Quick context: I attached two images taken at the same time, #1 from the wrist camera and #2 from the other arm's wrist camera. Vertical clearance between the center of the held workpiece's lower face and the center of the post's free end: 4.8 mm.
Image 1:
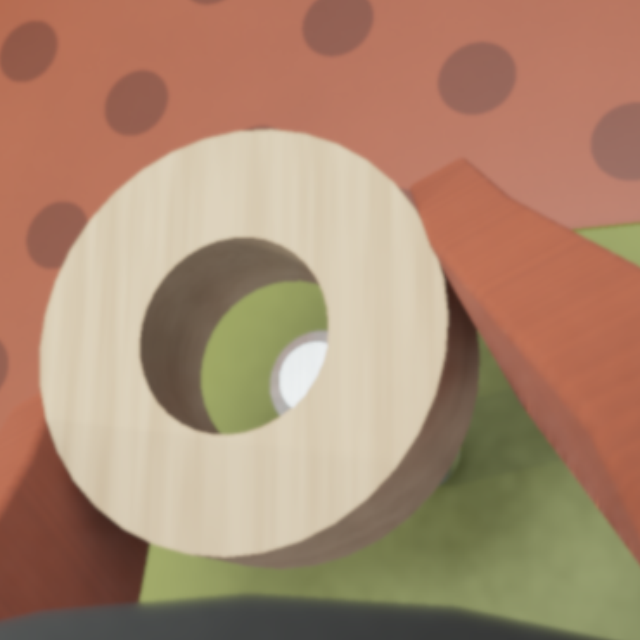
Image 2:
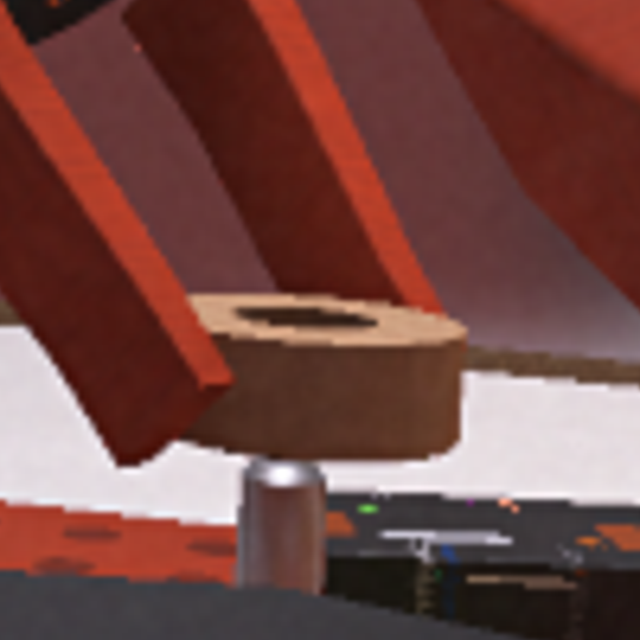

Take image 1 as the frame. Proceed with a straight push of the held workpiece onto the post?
Yes. It's lined up and straight, so guide it straight on.
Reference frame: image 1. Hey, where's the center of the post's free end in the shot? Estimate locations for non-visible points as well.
(314, 377)
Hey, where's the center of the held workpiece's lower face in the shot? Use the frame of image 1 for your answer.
(285, 369)
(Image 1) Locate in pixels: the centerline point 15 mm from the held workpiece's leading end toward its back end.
(237, 337)
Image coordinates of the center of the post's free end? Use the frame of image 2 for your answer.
(284, 460)
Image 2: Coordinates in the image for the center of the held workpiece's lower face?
(298, 428)
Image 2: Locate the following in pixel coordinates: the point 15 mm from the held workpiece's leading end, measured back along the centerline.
(304, 328)
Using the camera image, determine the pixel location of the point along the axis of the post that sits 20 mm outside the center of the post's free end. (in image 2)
(292, 326)
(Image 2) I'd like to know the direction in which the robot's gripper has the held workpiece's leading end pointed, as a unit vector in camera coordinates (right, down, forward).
[-0.05, 1.00, 0.06]
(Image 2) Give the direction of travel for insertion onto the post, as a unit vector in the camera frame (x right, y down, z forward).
[-0.05, 1.00, 0.06]
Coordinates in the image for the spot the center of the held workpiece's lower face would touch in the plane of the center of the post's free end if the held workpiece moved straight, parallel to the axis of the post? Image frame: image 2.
(296, 460)
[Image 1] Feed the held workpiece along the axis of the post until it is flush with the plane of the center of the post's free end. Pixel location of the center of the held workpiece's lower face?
(299, 378)
